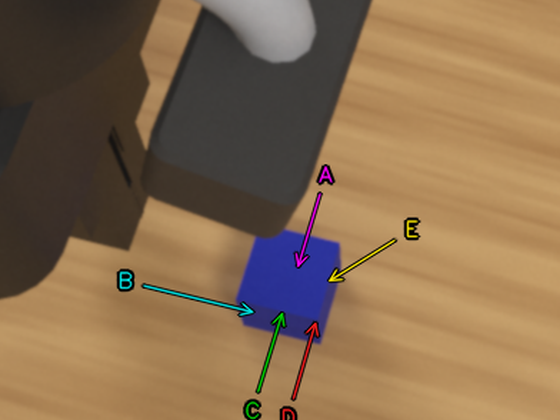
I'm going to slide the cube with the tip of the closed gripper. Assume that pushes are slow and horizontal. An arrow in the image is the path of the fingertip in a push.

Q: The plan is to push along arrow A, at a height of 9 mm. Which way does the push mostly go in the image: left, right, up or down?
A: down

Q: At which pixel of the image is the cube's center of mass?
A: (290, 284)

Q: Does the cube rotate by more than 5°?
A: No
